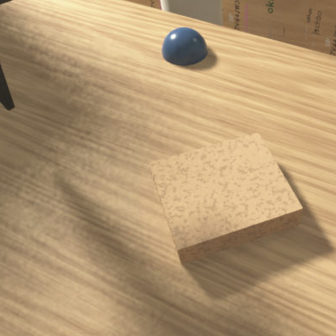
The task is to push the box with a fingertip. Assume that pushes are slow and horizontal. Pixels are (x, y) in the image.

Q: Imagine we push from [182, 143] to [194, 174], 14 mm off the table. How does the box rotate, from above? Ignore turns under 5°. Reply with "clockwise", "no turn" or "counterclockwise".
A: counterclockwise
